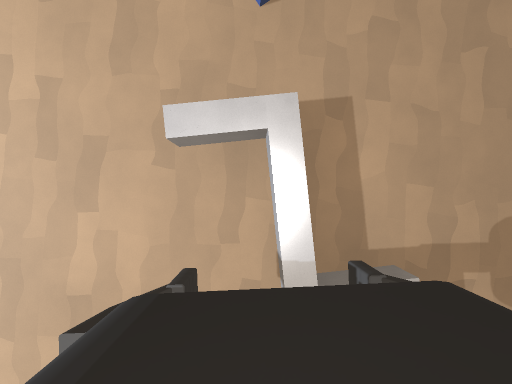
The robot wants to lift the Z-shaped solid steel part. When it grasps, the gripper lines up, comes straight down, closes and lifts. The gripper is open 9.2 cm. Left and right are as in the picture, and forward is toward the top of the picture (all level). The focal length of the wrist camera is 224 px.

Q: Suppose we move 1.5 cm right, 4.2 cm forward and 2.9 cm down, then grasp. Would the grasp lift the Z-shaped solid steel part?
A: Yes.

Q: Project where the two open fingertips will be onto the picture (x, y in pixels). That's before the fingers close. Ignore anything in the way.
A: (228, 209) and (351, 204)

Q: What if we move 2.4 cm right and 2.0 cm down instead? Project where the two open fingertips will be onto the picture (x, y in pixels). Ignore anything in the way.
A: (239, 271) and (370, 265)

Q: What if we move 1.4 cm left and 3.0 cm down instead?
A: (188, 266) and (311, 261)

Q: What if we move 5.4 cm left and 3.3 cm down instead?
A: (136, 265) and (258, 260)
